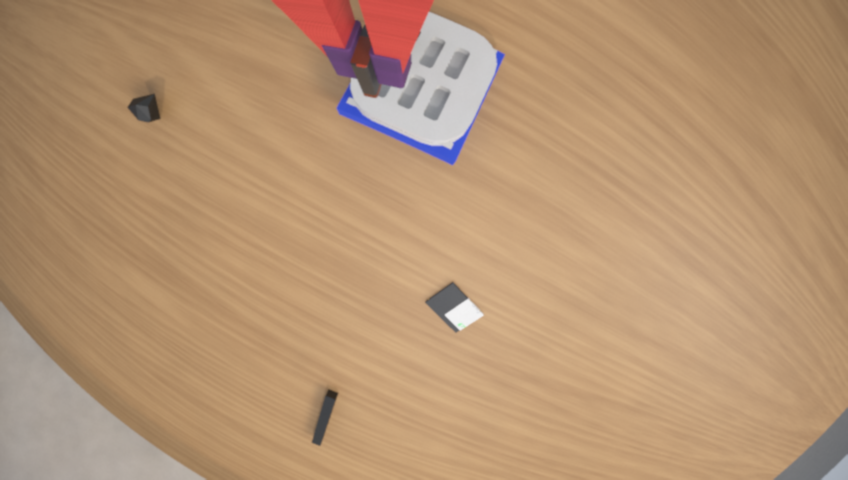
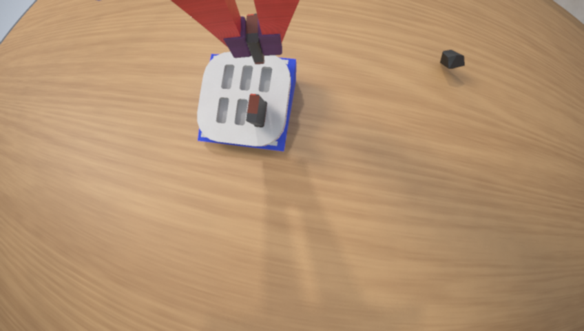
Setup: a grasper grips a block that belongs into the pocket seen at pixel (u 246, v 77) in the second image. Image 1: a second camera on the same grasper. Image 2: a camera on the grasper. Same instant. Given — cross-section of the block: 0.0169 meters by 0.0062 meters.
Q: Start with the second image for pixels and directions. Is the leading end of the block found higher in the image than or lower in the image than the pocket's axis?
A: Higher
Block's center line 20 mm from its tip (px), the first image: x=369, y=58
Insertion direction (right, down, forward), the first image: [-0.07, 0.02, 1.00]
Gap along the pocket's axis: 24.7 mm
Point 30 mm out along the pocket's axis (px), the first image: x=414, y=63
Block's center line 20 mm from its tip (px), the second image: x=255, y=37
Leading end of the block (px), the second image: x=259, y=51
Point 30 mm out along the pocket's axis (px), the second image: x=234, y=64
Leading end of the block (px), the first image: x=375, y=79
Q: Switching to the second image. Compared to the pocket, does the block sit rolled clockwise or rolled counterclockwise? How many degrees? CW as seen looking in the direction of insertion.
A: 10 degrees counterclockwise
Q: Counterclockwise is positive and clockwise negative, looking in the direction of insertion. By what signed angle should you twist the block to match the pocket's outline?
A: -10°
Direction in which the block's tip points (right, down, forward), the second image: [0.00, 0.00, 1.00]
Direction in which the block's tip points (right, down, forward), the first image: [0.00, 0.00, 1.00]
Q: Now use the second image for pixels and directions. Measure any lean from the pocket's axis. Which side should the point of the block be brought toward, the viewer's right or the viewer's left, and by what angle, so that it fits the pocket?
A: The viewer's right, 3°
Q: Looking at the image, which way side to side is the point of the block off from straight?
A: Left
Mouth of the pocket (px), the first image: x=411, y=91
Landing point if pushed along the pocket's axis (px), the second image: x=265, y=64
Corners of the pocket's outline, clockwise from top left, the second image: x=243, y=65, x=253, y=65, x=249, y=90, x=239, y=90
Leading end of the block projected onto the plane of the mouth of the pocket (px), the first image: x=378, y=99
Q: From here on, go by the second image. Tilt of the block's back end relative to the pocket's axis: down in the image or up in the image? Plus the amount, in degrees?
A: 2 degrees up
